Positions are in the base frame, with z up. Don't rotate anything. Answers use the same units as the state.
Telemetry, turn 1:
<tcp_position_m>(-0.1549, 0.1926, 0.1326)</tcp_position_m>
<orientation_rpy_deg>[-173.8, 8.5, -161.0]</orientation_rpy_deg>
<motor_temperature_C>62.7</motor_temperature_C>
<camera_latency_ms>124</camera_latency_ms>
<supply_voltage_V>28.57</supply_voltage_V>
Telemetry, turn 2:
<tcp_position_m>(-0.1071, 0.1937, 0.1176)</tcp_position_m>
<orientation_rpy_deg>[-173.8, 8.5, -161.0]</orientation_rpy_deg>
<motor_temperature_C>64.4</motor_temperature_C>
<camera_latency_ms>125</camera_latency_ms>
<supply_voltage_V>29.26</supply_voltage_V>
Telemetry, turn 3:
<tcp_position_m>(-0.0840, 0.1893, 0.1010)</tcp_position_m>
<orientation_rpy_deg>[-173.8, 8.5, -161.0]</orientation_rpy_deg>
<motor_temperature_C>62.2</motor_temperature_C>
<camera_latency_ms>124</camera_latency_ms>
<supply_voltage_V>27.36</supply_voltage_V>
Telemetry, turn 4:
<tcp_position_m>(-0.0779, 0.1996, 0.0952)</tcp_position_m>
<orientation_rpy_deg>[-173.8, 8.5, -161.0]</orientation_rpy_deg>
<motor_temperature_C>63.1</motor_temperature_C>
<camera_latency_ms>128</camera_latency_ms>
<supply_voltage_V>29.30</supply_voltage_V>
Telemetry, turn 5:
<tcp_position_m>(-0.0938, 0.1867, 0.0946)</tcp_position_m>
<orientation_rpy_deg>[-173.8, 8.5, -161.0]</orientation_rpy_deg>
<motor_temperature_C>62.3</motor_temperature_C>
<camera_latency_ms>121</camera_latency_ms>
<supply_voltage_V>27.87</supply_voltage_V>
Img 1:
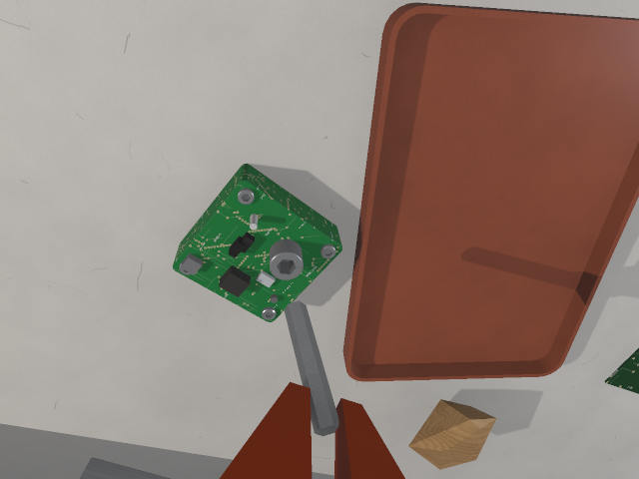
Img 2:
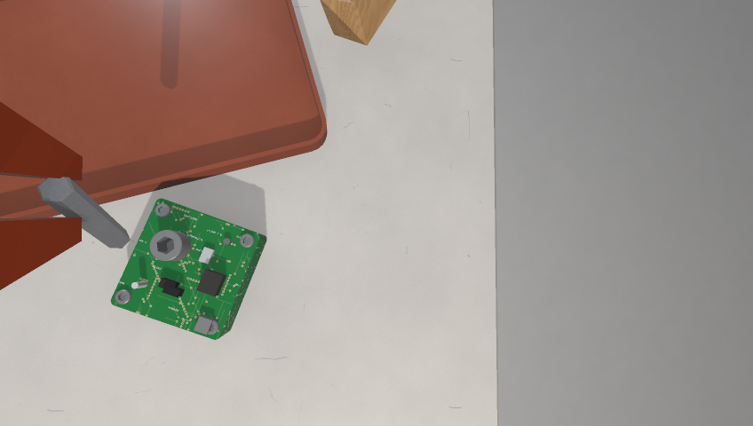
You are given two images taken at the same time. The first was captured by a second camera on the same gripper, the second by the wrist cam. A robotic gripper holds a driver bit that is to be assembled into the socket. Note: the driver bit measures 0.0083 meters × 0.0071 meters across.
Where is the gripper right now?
(-0.0938, 0.1867, 0.0946)
